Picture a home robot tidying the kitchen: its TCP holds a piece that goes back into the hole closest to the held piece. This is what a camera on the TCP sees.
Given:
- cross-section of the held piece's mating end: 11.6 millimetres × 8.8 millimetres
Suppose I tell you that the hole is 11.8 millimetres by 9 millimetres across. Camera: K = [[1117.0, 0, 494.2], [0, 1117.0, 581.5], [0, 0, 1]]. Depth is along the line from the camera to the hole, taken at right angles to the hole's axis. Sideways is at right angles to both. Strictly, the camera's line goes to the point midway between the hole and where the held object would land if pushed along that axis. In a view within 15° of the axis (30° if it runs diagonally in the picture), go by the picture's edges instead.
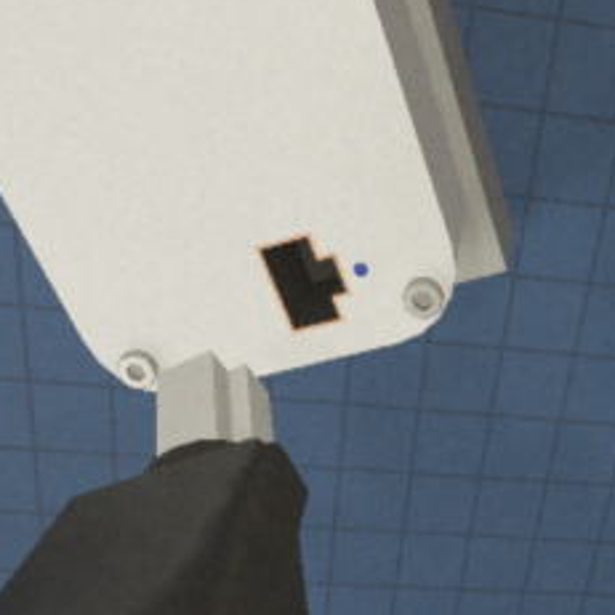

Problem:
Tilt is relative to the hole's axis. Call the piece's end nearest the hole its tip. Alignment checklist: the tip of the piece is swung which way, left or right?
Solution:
left

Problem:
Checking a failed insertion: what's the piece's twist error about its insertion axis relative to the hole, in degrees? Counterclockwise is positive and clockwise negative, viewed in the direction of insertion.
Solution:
5.1°

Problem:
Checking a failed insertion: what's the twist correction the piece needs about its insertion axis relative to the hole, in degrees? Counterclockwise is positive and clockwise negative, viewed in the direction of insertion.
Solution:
-5.1°

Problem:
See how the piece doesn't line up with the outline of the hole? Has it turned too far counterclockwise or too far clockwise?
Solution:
counterclockwise

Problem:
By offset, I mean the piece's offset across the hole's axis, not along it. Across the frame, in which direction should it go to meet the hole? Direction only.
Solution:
right

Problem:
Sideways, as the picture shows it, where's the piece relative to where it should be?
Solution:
Too far left
